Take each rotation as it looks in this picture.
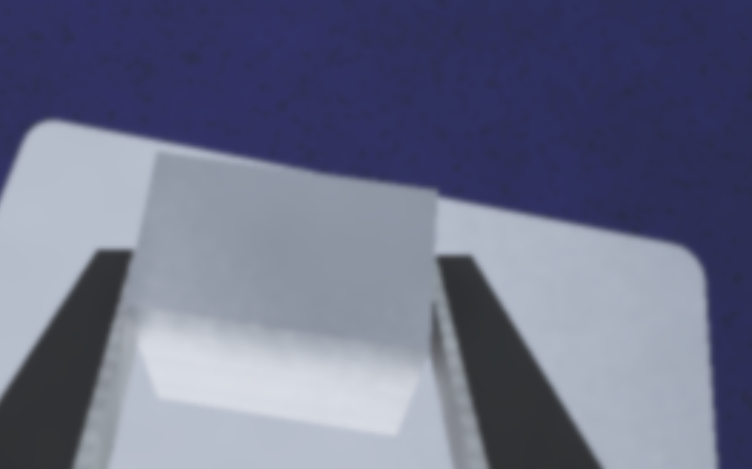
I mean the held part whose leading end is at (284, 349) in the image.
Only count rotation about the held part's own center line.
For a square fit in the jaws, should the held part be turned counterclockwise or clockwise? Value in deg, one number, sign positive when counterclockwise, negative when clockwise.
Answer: 7.1
